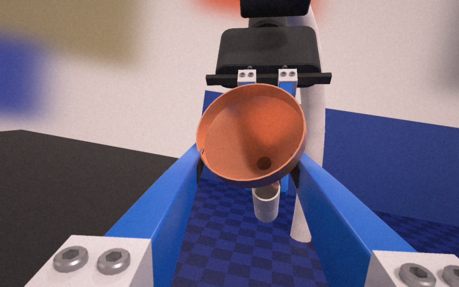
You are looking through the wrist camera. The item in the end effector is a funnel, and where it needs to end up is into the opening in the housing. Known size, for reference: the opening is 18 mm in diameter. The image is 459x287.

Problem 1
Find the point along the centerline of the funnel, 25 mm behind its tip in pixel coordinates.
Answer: (267, 170)
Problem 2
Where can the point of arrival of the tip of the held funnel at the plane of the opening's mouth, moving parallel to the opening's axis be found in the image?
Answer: (273, 184)
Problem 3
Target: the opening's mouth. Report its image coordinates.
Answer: (265, 187)
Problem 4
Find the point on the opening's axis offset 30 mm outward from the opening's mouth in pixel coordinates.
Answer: (265, 169)
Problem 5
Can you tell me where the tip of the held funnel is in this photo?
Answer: (273, 183)
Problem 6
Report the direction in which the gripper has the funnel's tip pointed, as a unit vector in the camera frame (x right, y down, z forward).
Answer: [0.28, 0.46, 0.84]
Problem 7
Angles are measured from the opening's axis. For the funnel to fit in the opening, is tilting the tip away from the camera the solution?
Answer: No
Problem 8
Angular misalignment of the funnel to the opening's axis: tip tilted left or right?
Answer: Right
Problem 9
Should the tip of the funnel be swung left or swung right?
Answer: It should be swung left.
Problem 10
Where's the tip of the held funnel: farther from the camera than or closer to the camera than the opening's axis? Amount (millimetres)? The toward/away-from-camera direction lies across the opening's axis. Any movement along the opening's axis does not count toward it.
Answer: 2 mm farther
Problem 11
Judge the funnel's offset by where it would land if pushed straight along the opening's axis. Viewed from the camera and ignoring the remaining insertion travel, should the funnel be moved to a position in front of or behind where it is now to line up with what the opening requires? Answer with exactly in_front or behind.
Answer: in_front
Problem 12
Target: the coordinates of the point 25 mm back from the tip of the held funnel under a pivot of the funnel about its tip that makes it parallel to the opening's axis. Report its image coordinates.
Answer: (274, 168)
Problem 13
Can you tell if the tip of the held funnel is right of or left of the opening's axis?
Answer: Right
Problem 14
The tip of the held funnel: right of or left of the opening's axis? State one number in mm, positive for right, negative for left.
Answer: 5
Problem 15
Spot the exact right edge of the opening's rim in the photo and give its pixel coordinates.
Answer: (278, 187)
